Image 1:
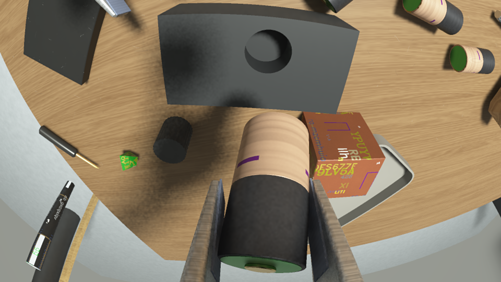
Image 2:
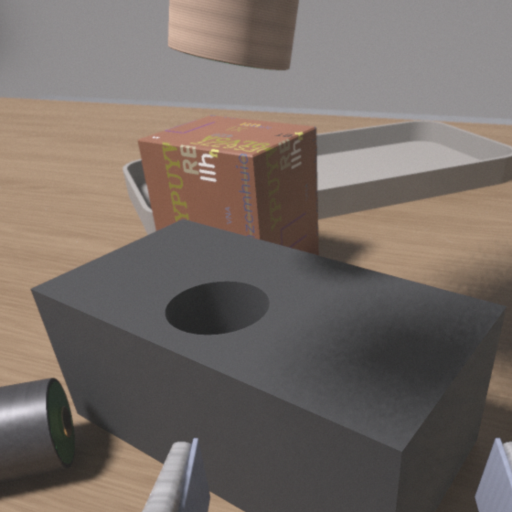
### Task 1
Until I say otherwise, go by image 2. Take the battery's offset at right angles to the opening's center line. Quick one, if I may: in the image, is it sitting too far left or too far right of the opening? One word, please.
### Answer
right
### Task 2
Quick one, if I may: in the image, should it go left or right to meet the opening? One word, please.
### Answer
left
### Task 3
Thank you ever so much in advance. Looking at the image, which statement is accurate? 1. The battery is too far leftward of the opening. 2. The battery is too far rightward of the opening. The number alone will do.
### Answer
2
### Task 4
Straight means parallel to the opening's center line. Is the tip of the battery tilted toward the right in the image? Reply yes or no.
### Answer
no
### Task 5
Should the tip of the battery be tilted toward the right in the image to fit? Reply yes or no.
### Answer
yes
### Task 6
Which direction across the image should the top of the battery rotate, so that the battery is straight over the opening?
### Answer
Left
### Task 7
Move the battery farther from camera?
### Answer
No
